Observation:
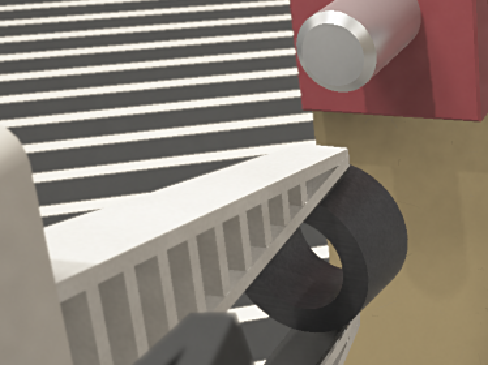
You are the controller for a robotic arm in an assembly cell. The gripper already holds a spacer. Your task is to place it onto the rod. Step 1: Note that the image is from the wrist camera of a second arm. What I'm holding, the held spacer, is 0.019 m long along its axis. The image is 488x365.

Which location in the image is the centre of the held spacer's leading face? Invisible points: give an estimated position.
(341, 227)
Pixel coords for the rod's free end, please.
(333, 54)
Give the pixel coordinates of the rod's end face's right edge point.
(364, 55)
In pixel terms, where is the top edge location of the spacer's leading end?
(332, 159)
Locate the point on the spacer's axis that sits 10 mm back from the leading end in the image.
(318, 246)
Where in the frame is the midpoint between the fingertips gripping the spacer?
(331, 237)
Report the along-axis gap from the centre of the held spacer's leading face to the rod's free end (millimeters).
17.4
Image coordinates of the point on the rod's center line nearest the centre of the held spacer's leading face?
(301, 79)
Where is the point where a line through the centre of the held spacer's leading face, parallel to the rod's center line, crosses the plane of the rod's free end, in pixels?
(368, 195)
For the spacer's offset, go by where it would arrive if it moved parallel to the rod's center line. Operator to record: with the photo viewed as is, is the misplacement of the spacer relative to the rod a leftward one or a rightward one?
Rightward
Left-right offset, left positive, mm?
-4.0 mm
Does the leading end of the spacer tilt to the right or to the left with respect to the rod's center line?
right
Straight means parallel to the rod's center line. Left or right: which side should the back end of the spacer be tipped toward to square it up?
Right
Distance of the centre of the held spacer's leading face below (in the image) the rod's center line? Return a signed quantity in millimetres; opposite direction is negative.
31.9
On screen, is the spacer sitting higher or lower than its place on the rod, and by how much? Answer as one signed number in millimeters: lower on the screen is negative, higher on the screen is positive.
-31.9 mm
